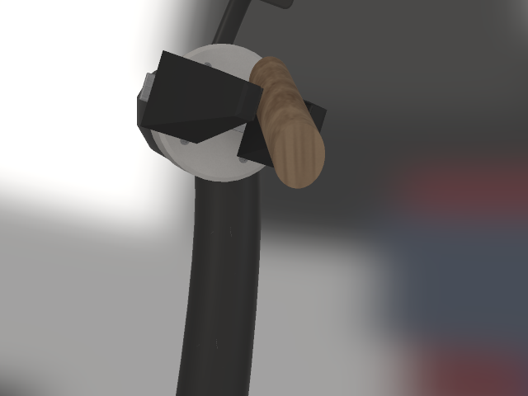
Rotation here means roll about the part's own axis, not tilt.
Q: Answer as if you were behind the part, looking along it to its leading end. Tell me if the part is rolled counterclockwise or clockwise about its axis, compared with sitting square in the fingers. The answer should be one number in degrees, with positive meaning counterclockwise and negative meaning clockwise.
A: -27
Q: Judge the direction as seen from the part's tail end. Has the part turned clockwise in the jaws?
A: yes
